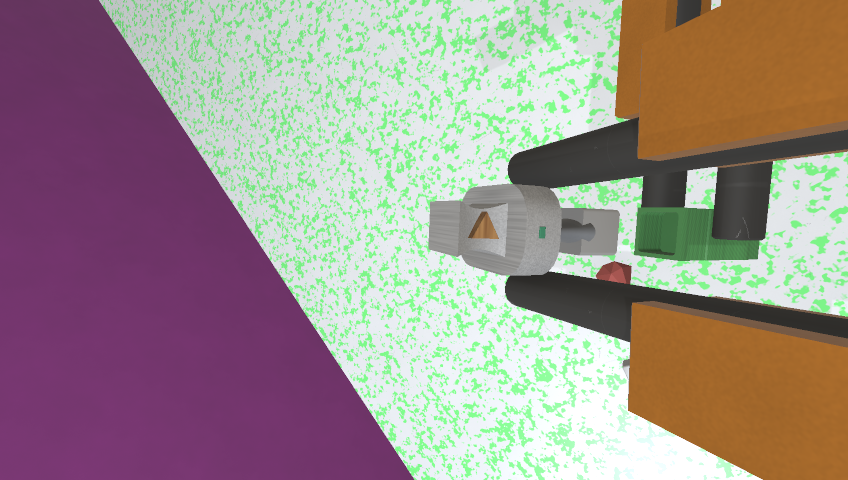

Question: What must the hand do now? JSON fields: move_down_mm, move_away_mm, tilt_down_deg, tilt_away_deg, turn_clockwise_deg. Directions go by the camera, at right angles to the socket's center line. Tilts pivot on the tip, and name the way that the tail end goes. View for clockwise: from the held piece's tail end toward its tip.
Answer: {"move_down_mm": 0.0, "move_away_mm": 0.0, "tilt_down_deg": 0, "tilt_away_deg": 0, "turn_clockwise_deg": 0}

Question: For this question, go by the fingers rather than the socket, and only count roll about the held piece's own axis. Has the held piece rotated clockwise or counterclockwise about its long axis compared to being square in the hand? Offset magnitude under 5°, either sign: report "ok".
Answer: ok
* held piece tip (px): (601, 231)
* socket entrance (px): (657, 232)
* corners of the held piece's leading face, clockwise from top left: (588, 210), (620, 211), (616, 254), (585, 250)
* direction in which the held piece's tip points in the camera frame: [0.93, 0.01, 0.37]
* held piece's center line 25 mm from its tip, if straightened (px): (542, 230)
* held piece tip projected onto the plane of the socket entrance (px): (657, 232)
